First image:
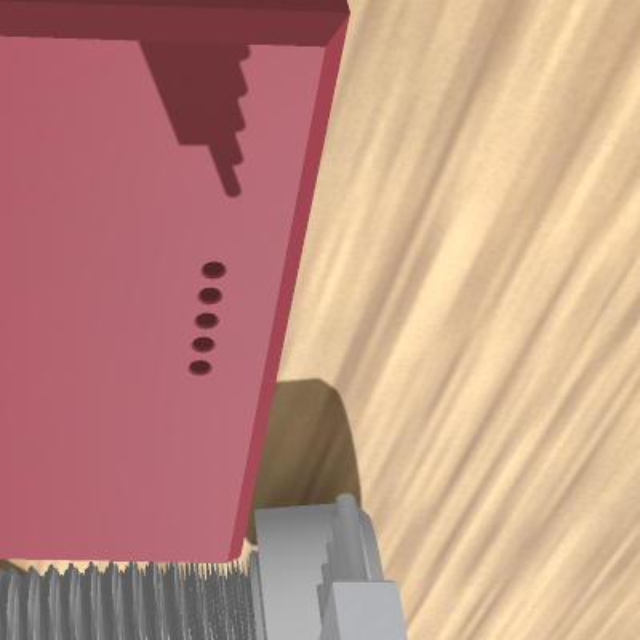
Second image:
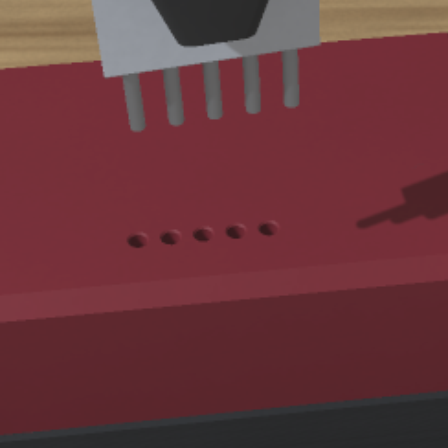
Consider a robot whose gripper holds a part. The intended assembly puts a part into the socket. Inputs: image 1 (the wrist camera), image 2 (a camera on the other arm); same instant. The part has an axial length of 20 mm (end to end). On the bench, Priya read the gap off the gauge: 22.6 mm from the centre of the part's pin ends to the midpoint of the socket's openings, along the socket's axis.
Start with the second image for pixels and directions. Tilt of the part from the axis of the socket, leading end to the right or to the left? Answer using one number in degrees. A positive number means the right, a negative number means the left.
3

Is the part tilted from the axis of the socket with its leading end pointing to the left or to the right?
Right

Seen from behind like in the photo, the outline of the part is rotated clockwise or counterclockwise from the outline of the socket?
counterclockwise

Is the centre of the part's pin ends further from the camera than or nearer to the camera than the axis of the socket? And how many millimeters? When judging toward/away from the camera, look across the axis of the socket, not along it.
8 mm nearer

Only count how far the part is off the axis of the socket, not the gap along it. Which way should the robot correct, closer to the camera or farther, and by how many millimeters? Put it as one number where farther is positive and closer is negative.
+8 mm
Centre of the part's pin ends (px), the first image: [334, 544]
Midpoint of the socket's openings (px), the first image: [206, 320]
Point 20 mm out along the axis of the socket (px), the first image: [222, 518]
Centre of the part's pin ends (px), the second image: [215, 114]
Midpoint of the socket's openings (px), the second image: [203, 233]
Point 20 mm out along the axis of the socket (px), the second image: [196, 79]
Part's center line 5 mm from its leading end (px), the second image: [210, 68]
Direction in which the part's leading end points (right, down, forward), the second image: [0.06, 0.60, 0.80]
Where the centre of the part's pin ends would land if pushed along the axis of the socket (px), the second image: [220, 290]
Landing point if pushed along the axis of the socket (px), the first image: [298, 316]
